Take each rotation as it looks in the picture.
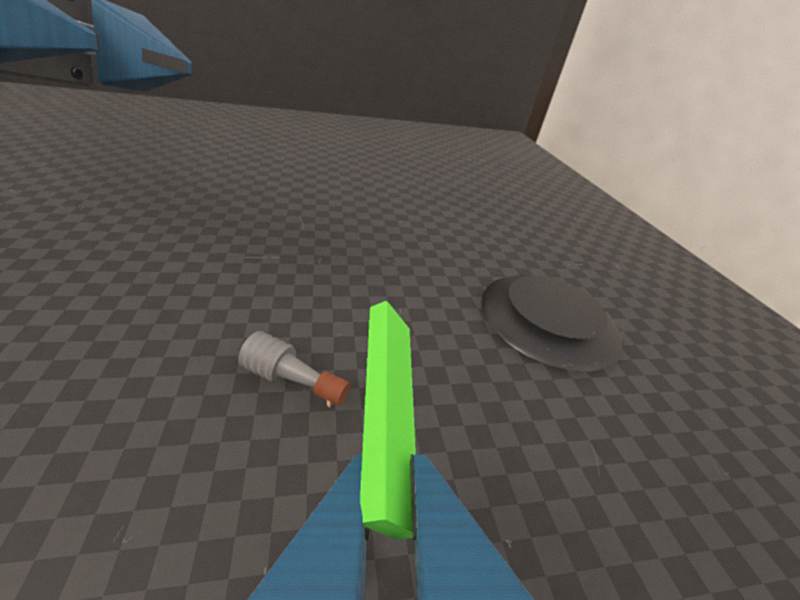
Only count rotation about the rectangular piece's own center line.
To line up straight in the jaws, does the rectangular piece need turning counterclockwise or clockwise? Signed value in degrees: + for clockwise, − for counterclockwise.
29

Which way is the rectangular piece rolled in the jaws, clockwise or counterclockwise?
counterclockwise
